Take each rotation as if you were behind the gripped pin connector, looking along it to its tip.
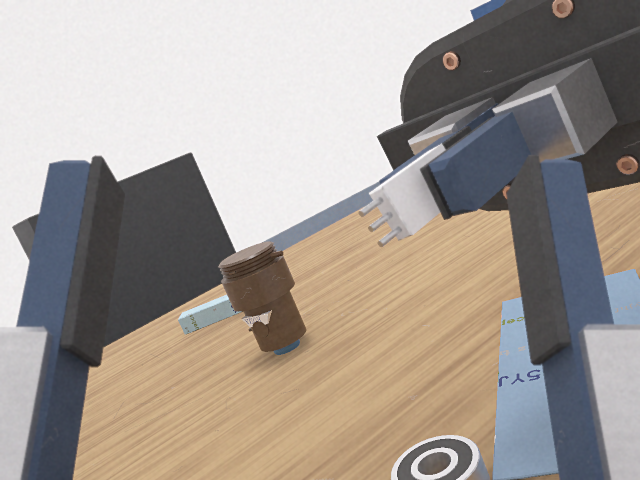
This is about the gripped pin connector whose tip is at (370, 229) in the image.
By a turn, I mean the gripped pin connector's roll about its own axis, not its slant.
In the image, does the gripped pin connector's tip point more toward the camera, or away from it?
Toward
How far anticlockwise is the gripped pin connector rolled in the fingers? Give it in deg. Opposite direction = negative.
-8
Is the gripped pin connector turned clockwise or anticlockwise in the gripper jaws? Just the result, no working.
Clockwise
